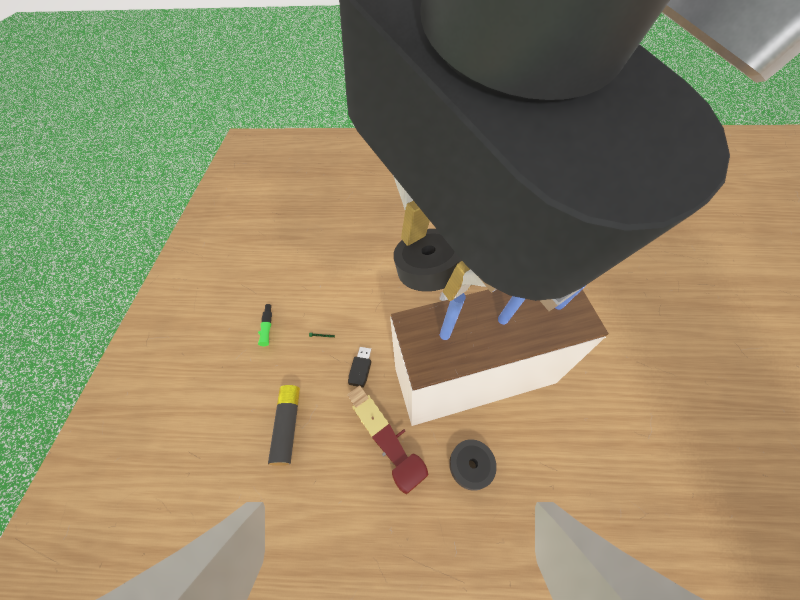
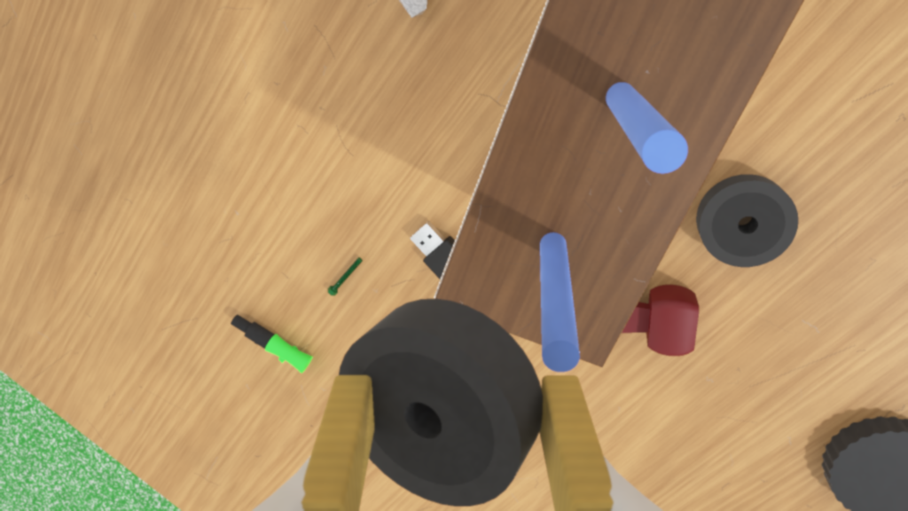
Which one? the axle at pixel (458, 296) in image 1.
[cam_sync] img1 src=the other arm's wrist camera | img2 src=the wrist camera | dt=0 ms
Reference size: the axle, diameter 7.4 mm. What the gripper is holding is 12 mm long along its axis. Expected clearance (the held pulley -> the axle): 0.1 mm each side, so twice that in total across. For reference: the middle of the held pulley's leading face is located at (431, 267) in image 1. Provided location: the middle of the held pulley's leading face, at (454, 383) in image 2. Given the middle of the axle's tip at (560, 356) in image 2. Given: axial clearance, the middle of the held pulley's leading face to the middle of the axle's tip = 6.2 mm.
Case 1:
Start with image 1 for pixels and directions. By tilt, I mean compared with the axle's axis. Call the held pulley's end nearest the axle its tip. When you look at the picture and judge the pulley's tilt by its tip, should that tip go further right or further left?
The tip should go further left.
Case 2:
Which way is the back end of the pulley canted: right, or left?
It's canted left.
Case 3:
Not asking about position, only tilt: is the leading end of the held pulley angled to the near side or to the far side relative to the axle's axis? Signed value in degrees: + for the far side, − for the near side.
-12
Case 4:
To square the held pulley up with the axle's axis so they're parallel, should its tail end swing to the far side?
No
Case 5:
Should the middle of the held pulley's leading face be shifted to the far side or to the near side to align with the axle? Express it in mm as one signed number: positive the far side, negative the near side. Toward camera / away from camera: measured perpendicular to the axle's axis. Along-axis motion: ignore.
-9.9
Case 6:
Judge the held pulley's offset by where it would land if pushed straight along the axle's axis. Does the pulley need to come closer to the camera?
Yes.
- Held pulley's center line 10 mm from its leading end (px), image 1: (428, 253)
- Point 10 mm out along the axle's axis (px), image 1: (461, 287)
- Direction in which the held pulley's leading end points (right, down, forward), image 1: [0.19, 0.67, 0.72]
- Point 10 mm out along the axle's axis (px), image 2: (562, 386)
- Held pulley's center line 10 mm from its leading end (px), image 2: (429, 413)
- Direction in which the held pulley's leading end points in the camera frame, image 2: [0.45, -0.36, 0.82]
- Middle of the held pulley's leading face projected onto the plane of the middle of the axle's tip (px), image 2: (457, 365)
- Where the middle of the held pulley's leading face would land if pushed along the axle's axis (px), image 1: (430, 273)
